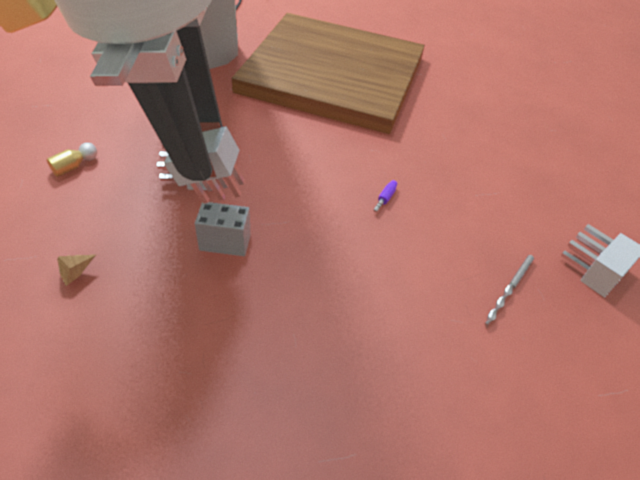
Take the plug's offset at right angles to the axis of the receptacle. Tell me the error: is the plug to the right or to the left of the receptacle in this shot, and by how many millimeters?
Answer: To the right, 2.8 millimeters
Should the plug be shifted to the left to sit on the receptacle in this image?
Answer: Yes
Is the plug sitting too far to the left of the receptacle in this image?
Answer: No
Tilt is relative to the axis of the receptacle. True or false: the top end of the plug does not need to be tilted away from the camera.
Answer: True
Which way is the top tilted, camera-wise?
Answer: Away from the camera.
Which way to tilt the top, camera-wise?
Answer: Toward the camera.
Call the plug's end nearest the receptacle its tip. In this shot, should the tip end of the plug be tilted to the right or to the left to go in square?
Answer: It should be tilted to the left.
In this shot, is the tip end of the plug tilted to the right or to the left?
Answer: It's tilted to the right.
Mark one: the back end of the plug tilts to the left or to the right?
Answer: left
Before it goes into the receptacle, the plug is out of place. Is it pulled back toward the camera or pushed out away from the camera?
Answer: Pushed out
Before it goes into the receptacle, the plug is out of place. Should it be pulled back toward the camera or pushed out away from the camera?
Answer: Pulled back
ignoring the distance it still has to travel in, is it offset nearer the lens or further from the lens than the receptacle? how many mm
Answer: further from the lens, 4.7 mm
